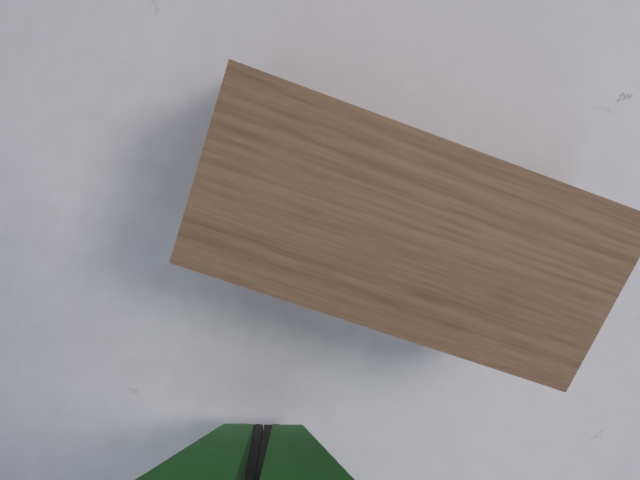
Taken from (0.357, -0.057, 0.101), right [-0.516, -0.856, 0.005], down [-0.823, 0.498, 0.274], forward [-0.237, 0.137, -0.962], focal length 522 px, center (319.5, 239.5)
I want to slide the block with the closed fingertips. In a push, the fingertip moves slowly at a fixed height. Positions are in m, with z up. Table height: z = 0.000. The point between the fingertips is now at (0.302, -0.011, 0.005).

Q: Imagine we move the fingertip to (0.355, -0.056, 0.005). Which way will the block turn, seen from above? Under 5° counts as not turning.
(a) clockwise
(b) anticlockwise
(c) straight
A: a

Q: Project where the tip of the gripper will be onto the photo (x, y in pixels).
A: (320, 102)

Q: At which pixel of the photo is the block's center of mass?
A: (398, 218)
